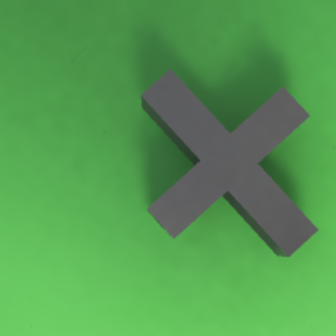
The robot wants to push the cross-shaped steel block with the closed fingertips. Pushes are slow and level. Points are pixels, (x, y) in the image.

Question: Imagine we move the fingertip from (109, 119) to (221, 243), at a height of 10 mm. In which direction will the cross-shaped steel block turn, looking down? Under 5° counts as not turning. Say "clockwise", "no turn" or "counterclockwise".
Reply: counterclockwise
